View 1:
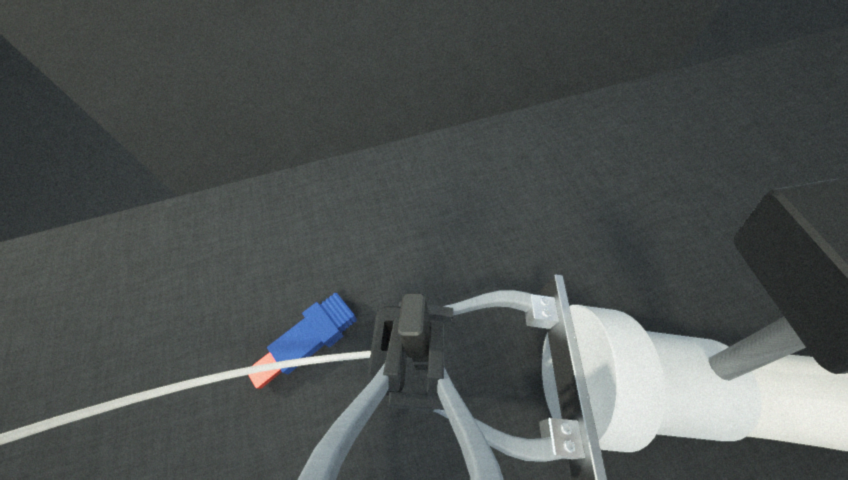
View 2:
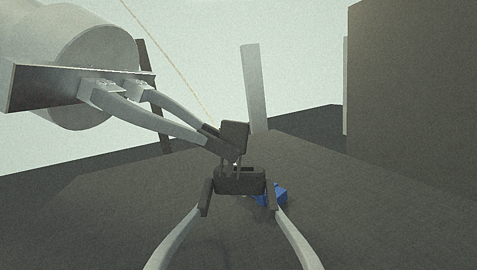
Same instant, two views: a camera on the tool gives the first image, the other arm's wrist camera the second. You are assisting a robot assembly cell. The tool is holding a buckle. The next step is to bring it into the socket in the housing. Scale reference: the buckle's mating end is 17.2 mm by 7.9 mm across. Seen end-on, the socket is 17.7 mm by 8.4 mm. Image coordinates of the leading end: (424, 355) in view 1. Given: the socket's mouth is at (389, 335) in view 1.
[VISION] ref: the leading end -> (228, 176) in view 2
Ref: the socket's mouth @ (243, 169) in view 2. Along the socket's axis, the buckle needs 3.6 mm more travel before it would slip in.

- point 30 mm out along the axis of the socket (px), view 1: (384, 313)
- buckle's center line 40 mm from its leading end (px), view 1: (412, 315)
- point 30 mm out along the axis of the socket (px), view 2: (243, 136)
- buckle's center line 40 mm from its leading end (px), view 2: (235, 125)
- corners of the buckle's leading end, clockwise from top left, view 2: (219, 173), (238, 175), (238, 179), (218, 176)
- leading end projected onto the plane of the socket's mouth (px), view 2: (229, 180)
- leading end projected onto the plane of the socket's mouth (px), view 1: (424, 357)
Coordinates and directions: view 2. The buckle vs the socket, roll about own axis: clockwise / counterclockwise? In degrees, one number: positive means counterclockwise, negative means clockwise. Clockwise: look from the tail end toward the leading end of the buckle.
0
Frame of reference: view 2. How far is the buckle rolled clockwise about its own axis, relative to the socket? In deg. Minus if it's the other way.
0
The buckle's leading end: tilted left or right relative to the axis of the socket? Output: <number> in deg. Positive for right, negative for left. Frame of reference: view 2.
-8
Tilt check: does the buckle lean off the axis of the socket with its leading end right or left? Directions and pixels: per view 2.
left
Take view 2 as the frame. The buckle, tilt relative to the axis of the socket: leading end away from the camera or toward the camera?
toward
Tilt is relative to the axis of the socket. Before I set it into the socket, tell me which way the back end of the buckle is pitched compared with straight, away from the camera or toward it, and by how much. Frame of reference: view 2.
Away from the camera by 7°
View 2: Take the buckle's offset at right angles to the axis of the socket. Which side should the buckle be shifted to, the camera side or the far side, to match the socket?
The far side, 19.4 mm.
